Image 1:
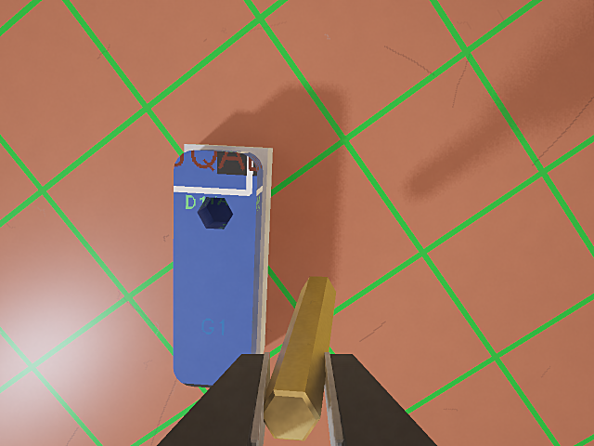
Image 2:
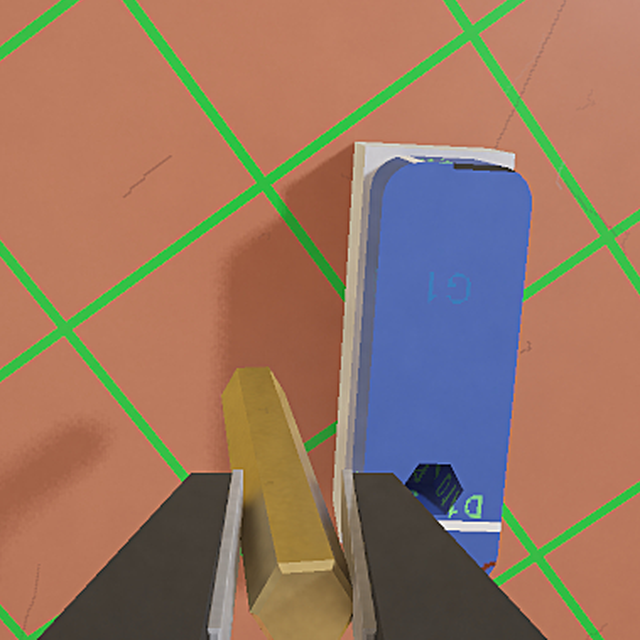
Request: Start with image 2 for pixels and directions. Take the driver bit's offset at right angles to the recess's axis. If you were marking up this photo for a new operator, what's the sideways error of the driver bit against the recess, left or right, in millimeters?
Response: Left, 22.8 mm
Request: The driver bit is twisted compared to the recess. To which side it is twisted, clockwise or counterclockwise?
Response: Counterclockwise
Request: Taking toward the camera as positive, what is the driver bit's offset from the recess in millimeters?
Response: 24.7 mm
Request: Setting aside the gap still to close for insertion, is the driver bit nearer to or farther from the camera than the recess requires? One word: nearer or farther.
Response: nearer
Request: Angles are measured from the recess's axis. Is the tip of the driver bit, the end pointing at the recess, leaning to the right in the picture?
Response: No
